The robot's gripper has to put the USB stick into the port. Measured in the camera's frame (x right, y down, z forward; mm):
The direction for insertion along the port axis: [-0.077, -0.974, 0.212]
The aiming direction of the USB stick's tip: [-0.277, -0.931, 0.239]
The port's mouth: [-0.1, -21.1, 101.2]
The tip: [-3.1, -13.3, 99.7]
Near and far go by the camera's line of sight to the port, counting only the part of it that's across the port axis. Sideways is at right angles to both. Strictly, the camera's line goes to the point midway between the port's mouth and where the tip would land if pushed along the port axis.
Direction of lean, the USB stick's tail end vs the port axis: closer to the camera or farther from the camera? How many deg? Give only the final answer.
closer, 2 degrees
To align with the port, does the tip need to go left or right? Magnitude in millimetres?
right, 4 mm
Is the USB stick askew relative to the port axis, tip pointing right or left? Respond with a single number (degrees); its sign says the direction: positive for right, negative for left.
-12
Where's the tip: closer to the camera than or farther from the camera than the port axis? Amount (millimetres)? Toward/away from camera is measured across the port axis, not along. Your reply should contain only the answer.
0 mm
